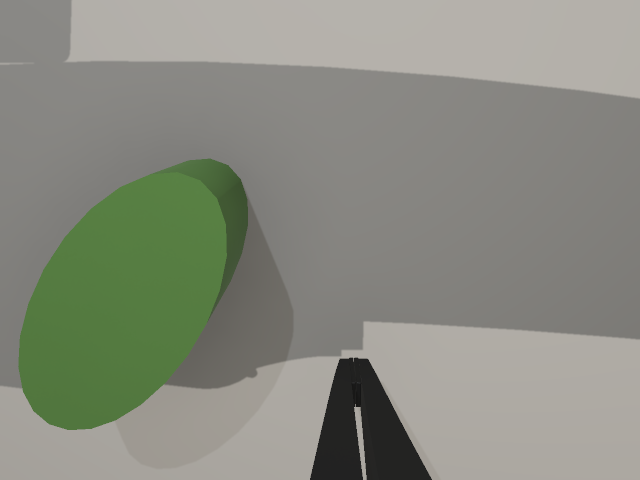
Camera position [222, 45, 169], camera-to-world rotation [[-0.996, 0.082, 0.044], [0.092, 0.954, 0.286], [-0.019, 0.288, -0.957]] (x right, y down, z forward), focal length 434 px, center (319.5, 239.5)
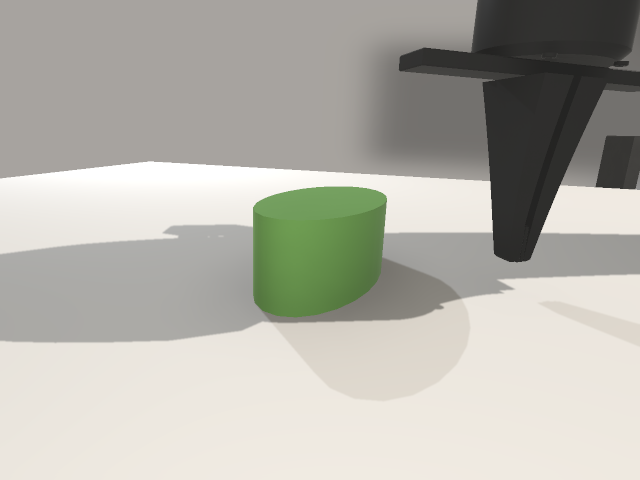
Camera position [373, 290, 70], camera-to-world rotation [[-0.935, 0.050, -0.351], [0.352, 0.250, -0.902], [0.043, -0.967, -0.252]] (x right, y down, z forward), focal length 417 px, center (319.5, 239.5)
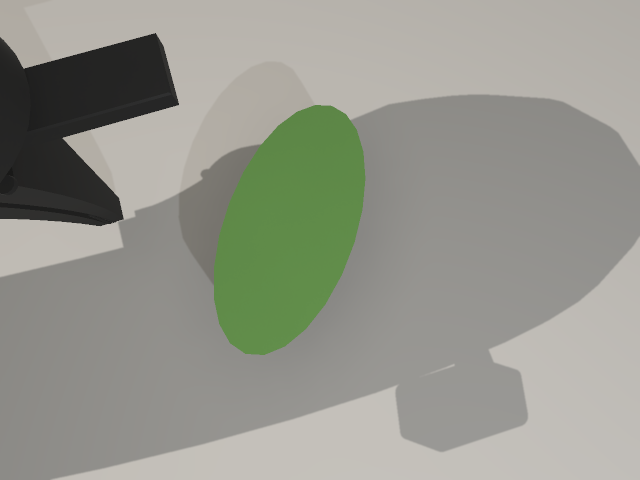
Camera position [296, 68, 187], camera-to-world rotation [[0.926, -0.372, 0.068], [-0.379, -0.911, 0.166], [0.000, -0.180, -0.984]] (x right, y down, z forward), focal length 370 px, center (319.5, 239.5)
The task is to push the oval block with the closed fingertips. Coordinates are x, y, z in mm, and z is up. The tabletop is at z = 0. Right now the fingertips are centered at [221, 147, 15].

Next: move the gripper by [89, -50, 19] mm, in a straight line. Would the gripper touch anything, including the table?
Yes.
